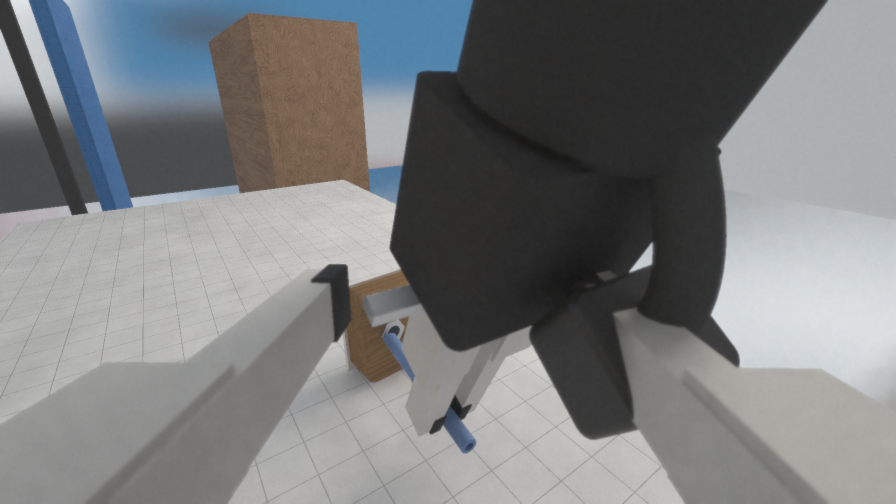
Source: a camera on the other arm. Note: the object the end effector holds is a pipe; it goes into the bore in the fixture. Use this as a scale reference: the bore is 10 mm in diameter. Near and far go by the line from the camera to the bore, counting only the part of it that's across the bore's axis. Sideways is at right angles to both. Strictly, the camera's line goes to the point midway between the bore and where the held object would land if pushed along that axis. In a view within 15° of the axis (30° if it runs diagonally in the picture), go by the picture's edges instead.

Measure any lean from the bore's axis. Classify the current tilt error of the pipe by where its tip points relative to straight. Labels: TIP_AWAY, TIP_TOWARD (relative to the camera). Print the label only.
TIP_AWAY

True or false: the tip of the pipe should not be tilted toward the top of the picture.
True

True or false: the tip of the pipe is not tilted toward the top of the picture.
False
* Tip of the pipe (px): (390, 338)
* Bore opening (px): (393, 332)
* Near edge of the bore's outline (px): (390, 328)
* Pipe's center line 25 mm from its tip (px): (405, 359)
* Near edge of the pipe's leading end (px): (386, 335)
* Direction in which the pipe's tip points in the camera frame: [-0.52, -0.39, 0.76]
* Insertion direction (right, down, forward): [-0.64, -0.30, 0.71]
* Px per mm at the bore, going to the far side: 1.0
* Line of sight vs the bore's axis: 44°
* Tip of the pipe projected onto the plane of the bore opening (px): (389, 337)
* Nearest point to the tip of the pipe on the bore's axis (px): (394, 332)
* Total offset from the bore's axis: 5.2 mm
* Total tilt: 9°
